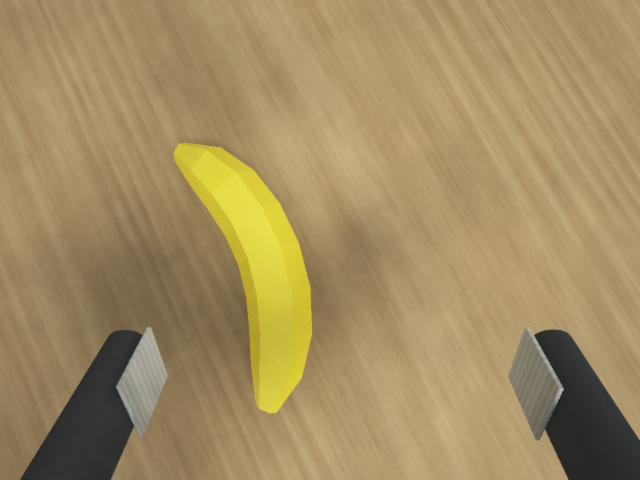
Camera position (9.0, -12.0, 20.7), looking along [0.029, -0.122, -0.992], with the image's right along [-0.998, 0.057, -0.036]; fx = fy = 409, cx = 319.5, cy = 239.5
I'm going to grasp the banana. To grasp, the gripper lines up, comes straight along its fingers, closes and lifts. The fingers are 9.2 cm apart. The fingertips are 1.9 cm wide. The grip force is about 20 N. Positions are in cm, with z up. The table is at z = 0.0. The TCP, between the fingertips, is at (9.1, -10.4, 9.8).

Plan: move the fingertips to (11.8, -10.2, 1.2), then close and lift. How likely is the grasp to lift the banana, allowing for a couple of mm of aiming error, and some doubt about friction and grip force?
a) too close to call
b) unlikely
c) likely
c
